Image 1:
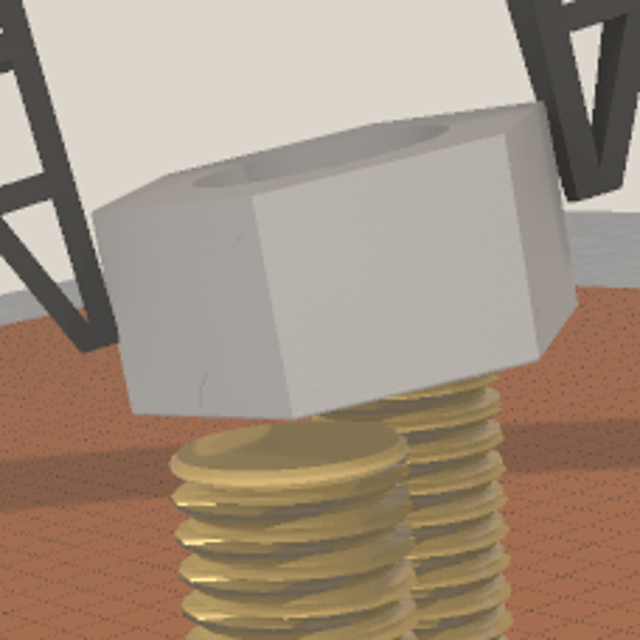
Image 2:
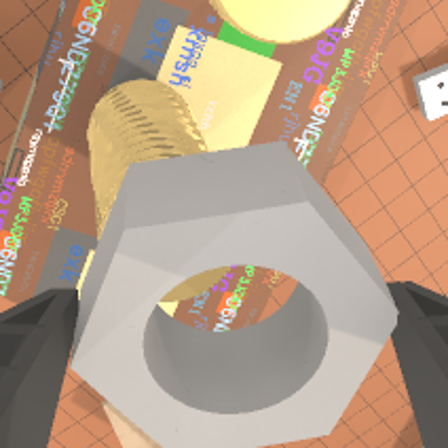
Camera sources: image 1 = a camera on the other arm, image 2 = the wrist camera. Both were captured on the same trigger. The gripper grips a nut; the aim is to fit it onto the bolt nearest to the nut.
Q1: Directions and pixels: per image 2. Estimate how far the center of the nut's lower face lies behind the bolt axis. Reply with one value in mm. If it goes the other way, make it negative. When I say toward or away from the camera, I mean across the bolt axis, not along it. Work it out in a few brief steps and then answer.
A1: Image 2: leading end at (223, 266), bolt at (171, 243)
Image 1: leading end at (354, 362), bolt at (286, 444)
Let g be the gap along the axis, d the offset away from image 2's camera, and s the offset to the right in image 2
s ≈ 6.6 mm
In image 2 it looks 5.4 mm out along the axis: 0.49 g + 0.87 d - 0.05 s = 5.4
In image 1 it looks 7.6 mm out along the axis: 0.98 g - 0.2 d + 0.08 s = 7.6
Solving: g = 7.7 mm, d = 2.3 mm
Answer: 2.3
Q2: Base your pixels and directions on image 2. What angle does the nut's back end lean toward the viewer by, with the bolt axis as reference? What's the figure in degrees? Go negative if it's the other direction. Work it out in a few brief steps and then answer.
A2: Leading end at (223, 266)
20 mm back along its center line: (236, 342)
If it were straight, that would be at (252, 341)
The difference has a component of 3.2 px toward the viewer
At about 5.96 px/mm, that's 3.2 / 5.96 = 0.5 mm
Its back end leans asin(0.5 / 20) = 1° that way, so its leading end points away from the viewer
Answer: 1
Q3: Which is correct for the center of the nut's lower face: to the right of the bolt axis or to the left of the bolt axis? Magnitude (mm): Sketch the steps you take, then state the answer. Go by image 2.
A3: Leading end at (223, 266), bolt at (171, 243)
Gap along the axis ≈ 7.7 mm
Pushed straight on, it lands at (214, 242)
Its miss has a component of 41.3 px to the right
Scale that way ≈ 6.22 px/mm
Offset = 41.3 / 6.22 = 6.6 mm
Answer: 6.6 mm right
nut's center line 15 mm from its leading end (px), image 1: (327, 211)
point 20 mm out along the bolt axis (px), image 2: (190, 312)
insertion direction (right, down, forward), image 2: [-0.21, -0.32, 0.92]
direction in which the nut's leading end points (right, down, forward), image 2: [-0.10, -0.33, 0.94]
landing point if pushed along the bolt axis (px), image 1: (359, 438)
